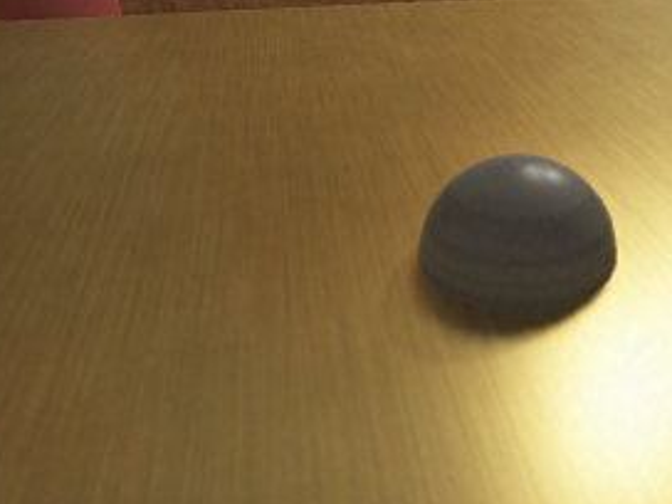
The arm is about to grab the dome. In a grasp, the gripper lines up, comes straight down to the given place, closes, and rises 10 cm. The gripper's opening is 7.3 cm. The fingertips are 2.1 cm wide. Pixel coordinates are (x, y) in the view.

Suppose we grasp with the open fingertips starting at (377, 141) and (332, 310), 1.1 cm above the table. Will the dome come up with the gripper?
No.
